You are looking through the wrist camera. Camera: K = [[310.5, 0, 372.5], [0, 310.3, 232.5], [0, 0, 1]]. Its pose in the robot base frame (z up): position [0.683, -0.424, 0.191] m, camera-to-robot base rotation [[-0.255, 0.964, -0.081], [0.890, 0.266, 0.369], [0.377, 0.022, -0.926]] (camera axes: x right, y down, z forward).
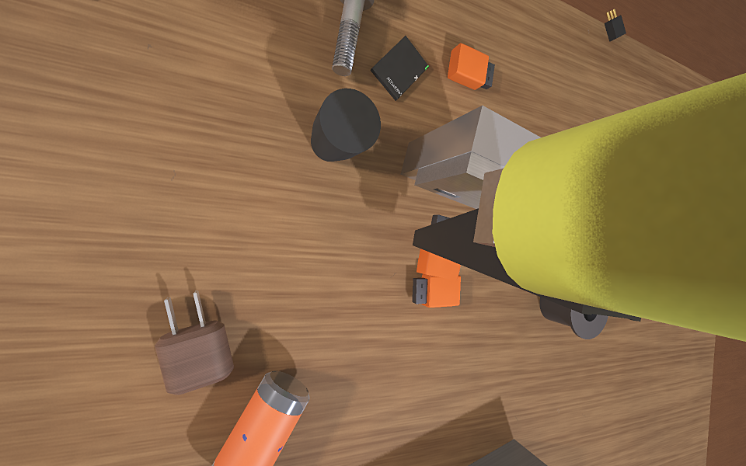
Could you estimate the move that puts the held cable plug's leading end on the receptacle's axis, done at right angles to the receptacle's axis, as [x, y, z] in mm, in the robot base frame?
[0.0, 2.2, -10.3]

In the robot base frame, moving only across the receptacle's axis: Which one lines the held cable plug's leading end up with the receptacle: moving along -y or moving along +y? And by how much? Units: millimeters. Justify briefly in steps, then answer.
Move right ≈ -3.9 mm, along [0.00, 0.83, 0.55]
Move farther from the camera ≈ 9.8 mm, along [0.00, 0.55, -0.83]
y: -3.9 × 0.83 + 9.8 × 0.55 = 2.2 mm
=> 2.2 mm +y

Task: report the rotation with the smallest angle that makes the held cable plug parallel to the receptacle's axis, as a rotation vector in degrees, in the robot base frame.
[0, 1, -3]

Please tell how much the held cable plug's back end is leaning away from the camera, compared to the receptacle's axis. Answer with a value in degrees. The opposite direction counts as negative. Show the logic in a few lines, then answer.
If it were straight, the held cable plug would be seen about 79° from end-on
It's seen about 81° from end-on
Its back end leans 81 - 79 = 2° farther from the camera, so its tip points closer to the camera
=> 2

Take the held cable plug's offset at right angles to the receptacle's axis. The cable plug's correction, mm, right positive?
-3.9 mm

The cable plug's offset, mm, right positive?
3.9 mm

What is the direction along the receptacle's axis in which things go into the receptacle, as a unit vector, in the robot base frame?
[-1.00, 0.00, 0.00]

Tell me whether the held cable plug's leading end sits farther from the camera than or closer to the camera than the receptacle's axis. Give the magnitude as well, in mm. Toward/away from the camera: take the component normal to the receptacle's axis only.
Hard to tell from this view: probably between 18.0 mm closer and 8.0 mm closer. I'd look again from closer, or from another side.
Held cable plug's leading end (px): (447, 218)
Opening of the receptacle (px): (446, 193)
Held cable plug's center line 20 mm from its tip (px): (441, 252)
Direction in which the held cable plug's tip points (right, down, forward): [0.20, -0.98, 0.07]
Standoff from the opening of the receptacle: 16.7 mm
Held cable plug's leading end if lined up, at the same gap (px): (440, 219)
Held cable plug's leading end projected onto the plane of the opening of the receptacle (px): (454, 190)
